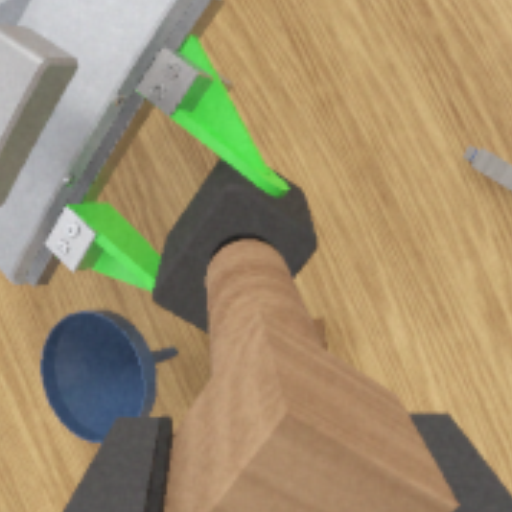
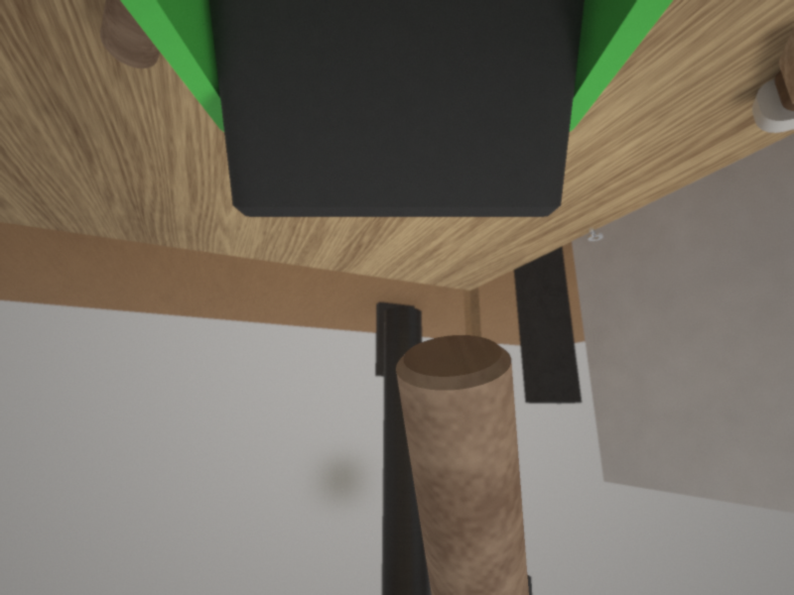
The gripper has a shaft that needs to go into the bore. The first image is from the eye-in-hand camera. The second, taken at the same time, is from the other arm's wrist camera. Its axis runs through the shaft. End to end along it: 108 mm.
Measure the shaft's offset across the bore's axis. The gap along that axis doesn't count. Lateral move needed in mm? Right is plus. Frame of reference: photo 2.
-7.7 mm

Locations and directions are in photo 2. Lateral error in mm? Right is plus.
7.7 mm

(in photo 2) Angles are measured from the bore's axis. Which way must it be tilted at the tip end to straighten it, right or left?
right

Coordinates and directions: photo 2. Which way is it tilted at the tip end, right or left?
left

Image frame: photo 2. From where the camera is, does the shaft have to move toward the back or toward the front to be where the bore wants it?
back

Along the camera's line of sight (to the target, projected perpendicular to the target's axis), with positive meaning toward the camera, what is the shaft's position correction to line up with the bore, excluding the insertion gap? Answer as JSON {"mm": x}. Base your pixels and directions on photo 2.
{"mm": -3.9}
